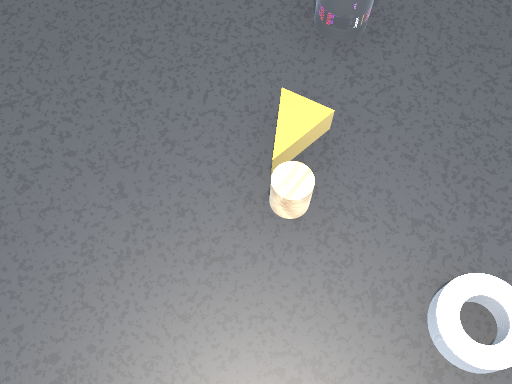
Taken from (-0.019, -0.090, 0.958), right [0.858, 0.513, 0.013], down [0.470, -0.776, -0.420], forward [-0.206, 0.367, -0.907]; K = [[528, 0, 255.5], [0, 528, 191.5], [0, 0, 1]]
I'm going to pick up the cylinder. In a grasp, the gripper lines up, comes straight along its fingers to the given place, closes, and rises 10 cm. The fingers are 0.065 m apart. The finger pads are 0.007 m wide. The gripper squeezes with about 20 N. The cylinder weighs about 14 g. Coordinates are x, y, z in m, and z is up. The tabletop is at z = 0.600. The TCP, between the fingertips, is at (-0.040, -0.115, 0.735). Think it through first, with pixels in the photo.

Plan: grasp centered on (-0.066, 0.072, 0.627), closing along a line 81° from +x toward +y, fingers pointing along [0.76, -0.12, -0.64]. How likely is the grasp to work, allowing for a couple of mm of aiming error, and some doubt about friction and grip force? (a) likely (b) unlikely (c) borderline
Open fingertips: (282, 212) and (339, 149)
Their height above the table: 0.027 m
Way in: clear.
The fingers overlap it by 0.014 m from their tips.
Width at the pads: 0.029 m
Once gripped, the pads press on it head-on.
Weight: about 14 g
Center of mass: (291, 190)
The pads can hold that.
Answer: a
